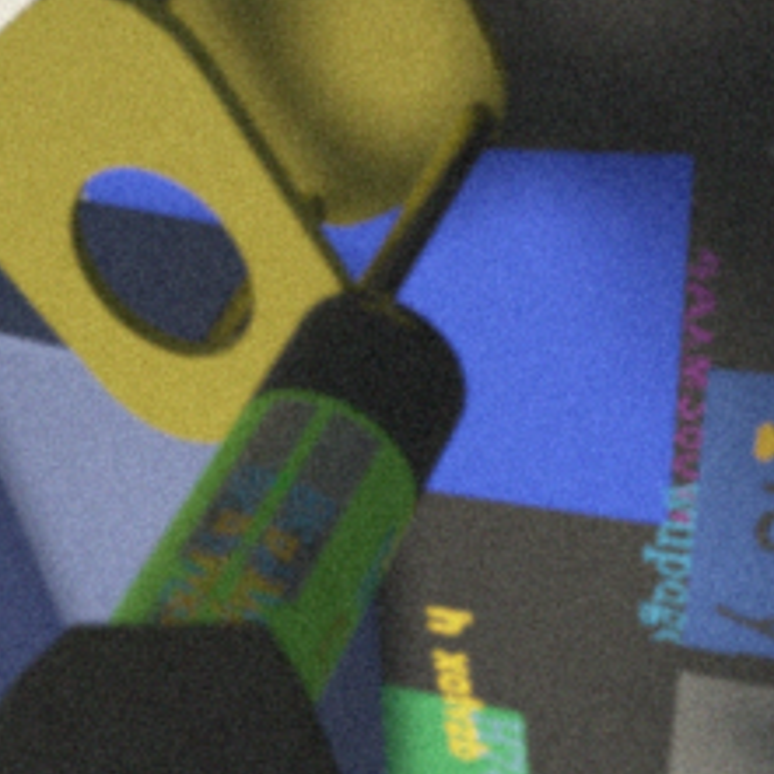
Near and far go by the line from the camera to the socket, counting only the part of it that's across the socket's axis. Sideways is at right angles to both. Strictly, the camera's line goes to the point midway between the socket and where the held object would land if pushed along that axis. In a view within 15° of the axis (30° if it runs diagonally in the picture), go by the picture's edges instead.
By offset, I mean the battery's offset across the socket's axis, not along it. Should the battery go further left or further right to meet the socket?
left
